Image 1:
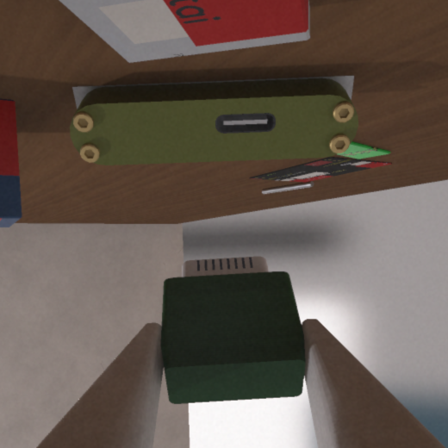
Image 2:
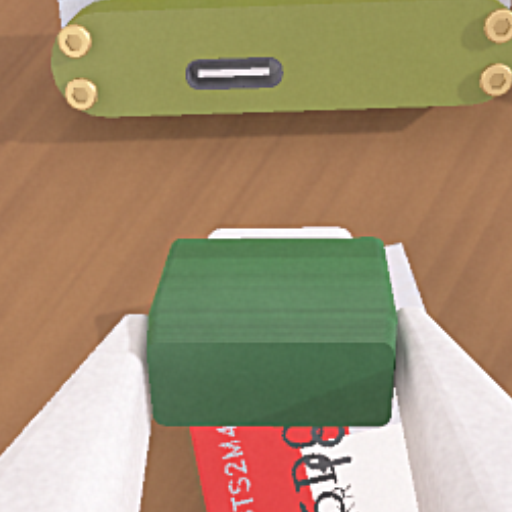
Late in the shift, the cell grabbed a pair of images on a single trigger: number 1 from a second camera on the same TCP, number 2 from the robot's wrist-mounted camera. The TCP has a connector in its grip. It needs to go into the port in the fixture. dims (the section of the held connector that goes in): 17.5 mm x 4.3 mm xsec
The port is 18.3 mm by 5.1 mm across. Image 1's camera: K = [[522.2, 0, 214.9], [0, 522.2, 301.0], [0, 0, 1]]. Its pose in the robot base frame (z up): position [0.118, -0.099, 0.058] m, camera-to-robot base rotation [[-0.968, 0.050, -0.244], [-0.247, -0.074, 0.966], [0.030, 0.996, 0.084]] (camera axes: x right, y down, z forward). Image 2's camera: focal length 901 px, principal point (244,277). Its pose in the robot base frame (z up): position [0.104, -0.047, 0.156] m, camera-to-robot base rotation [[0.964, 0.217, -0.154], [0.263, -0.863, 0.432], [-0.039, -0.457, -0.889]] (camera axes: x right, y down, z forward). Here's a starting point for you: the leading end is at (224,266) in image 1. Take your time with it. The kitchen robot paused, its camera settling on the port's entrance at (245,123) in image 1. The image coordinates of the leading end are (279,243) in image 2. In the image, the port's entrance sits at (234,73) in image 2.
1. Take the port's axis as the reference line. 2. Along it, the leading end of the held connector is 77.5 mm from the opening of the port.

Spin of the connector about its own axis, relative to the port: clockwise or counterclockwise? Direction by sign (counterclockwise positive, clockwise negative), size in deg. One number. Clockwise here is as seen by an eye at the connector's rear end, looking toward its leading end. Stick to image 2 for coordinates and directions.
0
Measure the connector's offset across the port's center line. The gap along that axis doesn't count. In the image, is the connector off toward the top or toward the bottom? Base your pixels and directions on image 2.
Bottom
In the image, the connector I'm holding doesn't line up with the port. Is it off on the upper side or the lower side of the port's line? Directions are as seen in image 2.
lower
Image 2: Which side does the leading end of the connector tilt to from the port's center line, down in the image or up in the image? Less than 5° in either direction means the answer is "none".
none
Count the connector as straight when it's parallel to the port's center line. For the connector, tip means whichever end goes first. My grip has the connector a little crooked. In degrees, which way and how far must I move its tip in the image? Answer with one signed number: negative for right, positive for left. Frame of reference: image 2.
3°
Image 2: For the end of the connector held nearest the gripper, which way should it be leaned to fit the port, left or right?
right
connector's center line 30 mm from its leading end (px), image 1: (234,377)
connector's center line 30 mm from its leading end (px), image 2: (270,379)
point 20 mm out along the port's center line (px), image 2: (231,101)
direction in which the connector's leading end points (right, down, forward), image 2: [0.06, -0.45, 0.89]
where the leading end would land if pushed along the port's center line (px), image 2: (271,82)
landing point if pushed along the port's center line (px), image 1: (222,118)
